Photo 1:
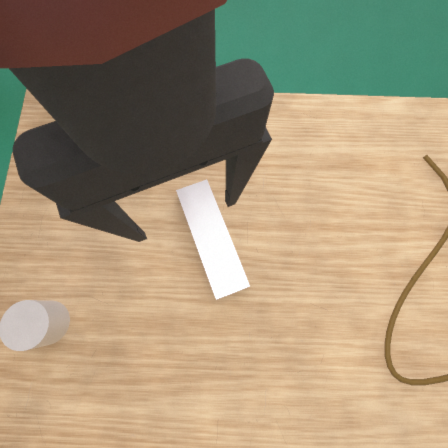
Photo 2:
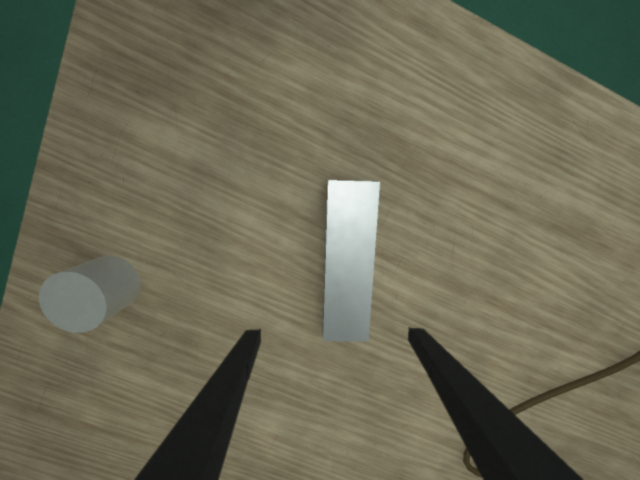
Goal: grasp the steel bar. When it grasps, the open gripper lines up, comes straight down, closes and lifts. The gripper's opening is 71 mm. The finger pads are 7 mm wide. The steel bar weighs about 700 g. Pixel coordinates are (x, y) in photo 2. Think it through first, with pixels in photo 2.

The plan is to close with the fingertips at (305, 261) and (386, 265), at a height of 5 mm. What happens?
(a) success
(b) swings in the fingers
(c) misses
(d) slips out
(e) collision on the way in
Way in: clear.
The fingers overlap it by 11 mm from their tips.
Width at the pads: 39 mm
Once gripped, the pads press on it head-on.
Weight: about 700 g
Center of mass: (348, 263), 1 mm horizontally from the middle of where it's gripped
The pads can hold that.
Answer: a
